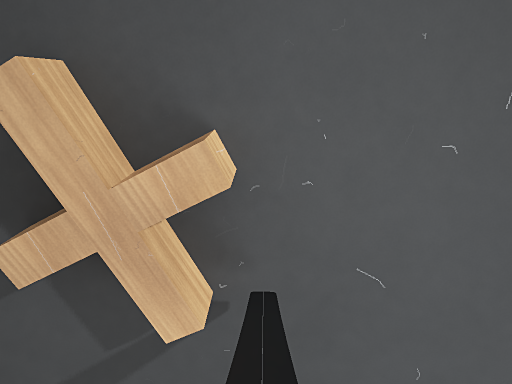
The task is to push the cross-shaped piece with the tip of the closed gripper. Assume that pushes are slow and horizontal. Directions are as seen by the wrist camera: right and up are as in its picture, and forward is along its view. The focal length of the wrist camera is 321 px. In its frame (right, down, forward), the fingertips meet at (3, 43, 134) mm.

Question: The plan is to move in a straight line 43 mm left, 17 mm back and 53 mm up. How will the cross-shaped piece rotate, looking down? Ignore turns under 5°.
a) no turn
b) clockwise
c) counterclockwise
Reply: c
